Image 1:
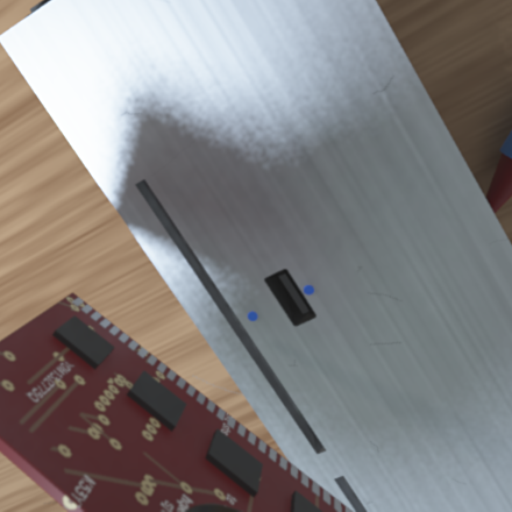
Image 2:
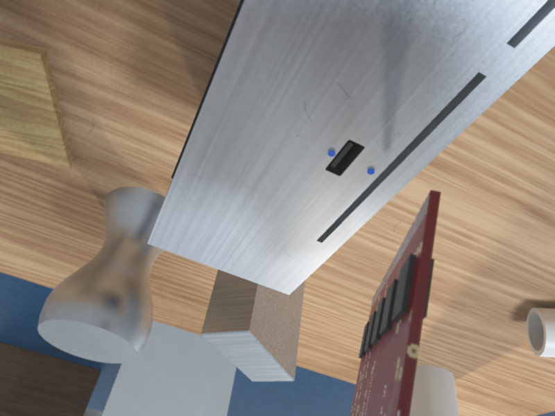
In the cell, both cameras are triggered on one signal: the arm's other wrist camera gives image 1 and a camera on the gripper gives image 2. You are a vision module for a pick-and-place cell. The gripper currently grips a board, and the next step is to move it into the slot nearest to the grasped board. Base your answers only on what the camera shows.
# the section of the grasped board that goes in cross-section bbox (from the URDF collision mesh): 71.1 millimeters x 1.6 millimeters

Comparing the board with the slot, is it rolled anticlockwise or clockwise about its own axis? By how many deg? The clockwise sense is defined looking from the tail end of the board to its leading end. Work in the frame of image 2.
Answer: Anticlockwise, 26 deg
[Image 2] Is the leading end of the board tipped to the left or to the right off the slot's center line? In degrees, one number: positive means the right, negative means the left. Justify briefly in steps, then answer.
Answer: Leading end at (395, 261)
30 mm back along its center line: (371, 399)
If it were straight, that would be at (403, 396)
The difference has a component of 33.5 px to the left
At about 5.37 px/mm, that's 33.5 / 5.37 = 6.2 mm
Its tail end leans asin(6.2 / 30) = 12° that way, so its leading end points to the right
Answer: 12
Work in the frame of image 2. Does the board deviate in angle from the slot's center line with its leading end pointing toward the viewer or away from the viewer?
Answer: Toward
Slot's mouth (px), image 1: (235, 323)
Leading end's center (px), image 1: (238, 426)
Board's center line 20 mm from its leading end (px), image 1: (222, 483)
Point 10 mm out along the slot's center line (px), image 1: (237, 352)
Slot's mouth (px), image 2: (382, 176)
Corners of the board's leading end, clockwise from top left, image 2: (428, 193), (438, 195), (378, 297), (373, 296)
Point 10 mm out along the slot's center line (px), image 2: (384, 203)
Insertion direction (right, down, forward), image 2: [0.13, -0.74, 0.66]
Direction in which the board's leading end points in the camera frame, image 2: [0.27, -0.88, 0.39]
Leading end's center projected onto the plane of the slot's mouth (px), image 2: (390, 176)
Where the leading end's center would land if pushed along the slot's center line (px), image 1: (231, 331)
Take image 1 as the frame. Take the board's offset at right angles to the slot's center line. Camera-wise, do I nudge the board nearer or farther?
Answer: nearer
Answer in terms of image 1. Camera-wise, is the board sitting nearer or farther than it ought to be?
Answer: farther
